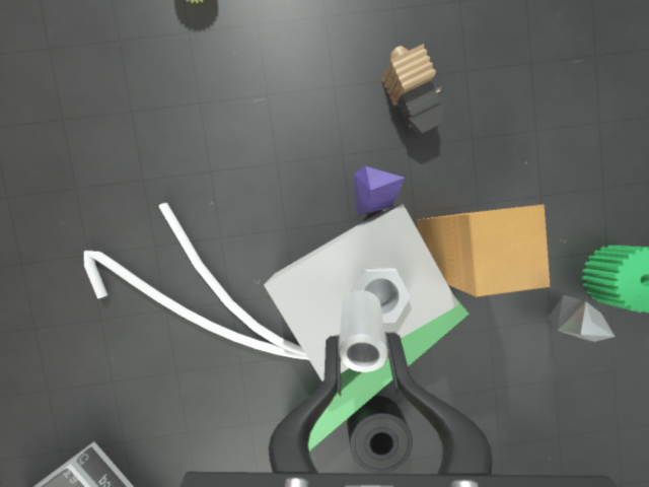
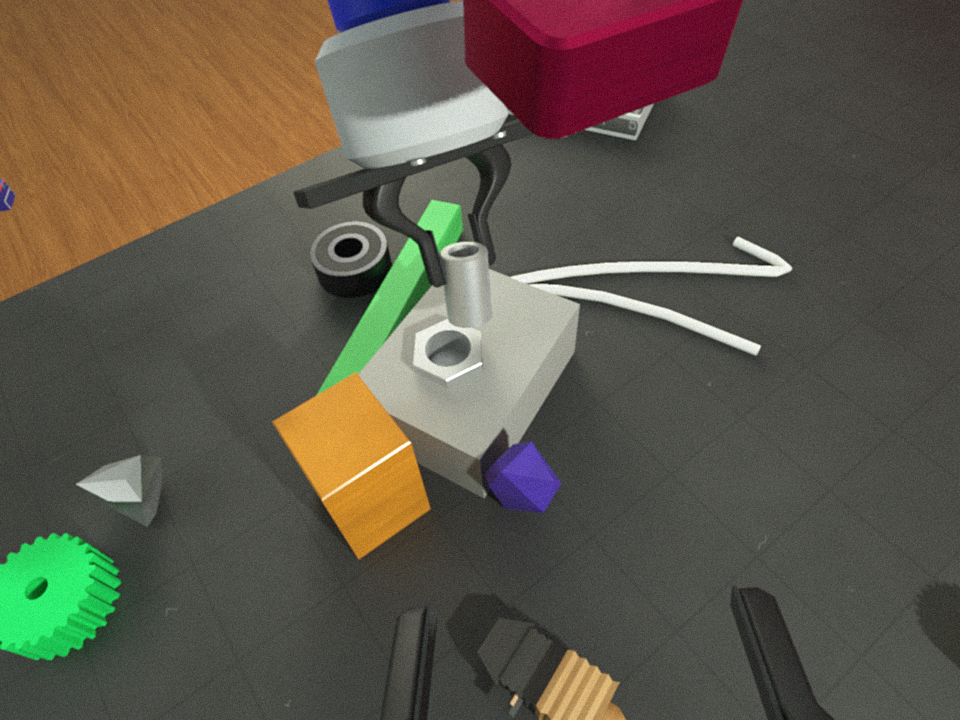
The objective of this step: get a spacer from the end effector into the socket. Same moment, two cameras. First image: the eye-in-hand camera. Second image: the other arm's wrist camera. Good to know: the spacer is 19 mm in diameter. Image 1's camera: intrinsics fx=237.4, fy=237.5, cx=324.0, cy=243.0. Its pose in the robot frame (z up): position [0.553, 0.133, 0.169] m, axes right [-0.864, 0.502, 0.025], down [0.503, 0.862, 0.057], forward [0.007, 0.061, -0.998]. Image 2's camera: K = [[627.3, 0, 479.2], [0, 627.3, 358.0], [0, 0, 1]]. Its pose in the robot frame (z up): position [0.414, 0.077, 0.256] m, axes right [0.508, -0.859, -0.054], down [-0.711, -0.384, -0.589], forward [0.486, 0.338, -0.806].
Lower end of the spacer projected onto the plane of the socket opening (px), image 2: (471, 332)
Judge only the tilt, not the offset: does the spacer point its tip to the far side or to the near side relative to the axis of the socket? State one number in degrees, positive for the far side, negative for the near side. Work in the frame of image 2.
-20.8
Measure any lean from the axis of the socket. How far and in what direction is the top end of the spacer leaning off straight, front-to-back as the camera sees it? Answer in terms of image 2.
20.8° away from the camera
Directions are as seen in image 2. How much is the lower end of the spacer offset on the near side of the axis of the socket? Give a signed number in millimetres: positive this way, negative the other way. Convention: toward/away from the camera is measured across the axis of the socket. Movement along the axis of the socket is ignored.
-6.6
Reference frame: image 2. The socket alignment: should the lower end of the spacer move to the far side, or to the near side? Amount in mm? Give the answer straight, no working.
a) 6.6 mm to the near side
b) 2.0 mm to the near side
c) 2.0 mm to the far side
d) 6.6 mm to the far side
a
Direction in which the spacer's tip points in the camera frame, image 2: [0.08, 0.84, 0.54]
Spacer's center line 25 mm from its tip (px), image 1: (362, 345)
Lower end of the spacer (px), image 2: (470, 316)
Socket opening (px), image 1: (381, 296)
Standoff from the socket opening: 10.9 mm
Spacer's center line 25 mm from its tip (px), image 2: (464, 262)
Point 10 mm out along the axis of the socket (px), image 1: (386, 302)
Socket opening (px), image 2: (447, 347)
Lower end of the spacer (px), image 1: (361, 306)
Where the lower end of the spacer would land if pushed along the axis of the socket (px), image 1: (357, 300)
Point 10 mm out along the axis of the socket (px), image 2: (445, 333)
